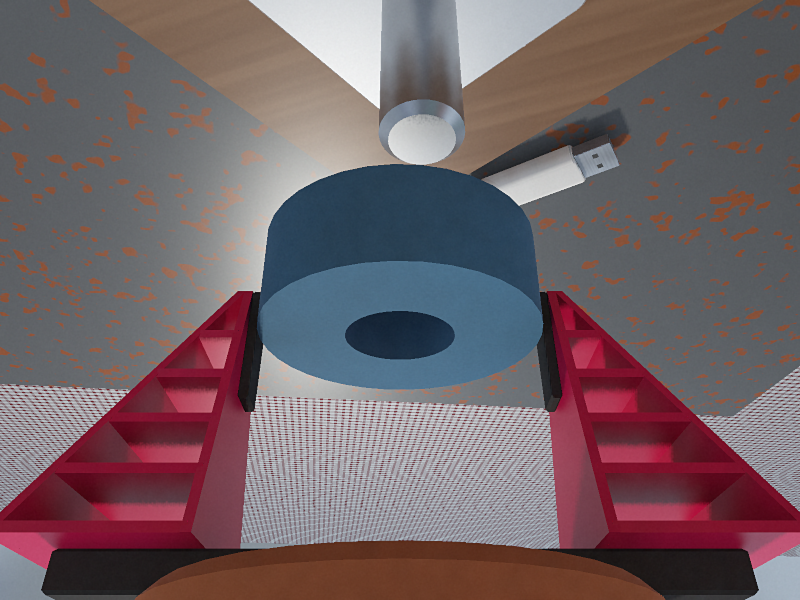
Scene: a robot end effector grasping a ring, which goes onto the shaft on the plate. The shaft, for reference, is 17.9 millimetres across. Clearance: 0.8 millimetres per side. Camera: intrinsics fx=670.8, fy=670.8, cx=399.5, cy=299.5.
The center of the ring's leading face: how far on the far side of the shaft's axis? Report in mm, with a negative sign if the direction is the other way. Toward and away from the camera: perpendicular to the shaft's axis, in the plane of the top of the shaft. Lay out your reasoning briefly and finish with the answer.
Leading end at (400, 250), shaft at (422, 140)
Gap along the axis ≈ 24.4 mm
Pushed straight on, it lands at (400, 157)
Its miss has a component of 17.0 px farther from the camera
Scale that way ≈ 3.5 px/mm
Offset = 17.0 / 3.5 = 4.9 mm
So: 4.9

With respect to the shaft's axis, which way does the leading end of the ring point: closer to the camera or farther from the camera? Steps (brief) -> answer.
Leading end at (400, 250)
10 mm back along its center line: (400, 295)
If it were straight, that would be at (400, 293)
The difference has a component of 1.8 px farther from the camera
At about 2.98 px/mm, that's 1.8 / 2.98 = 0.6 mm
Its tail end leans asin(0.6 / 10) = 3° that way, so its leading end points closer to the camera
So: closer

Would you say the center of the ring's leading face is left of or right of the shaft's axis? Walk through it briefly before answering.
Leading end at (400, 250), shaft at (422, 140)
Gap along the axis ≈ 24.4 mm
Pushed straight on, it lands at (400, 157)
Its miss has a component of 22.1 px left
Scale that way ≈ 4.8 px/mm
Offset = 22.1 / 4.8 = 4.6 mm
So: left

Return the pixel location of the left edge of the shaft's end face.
(388, 141)

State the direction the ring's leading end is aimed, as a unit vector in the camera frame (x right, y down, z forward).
[0.00, -0.87, 0.49]
